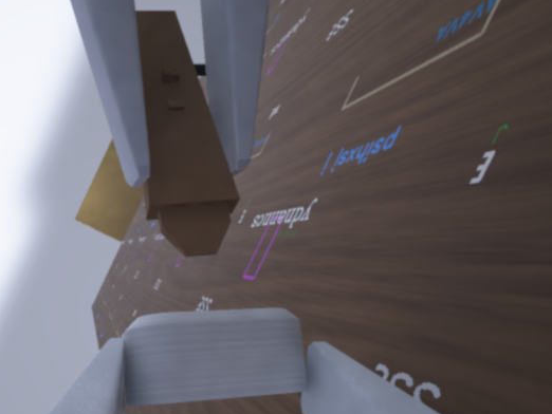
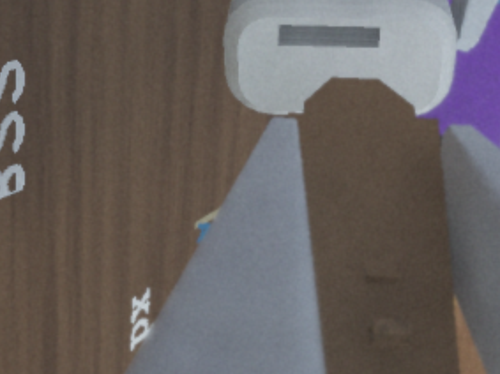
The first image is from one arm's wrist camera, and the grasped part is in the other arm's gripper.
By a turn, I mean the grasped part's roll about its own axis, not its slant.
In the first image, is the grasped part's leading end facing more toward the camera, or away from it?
toward
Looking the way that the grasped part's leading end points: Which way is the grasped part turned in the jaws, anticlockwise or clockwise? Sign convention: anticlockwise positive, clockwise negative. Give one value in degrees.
0
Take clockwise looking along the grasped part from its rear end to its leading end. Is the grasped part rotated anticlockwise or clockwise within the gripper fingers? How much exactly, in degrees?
0°
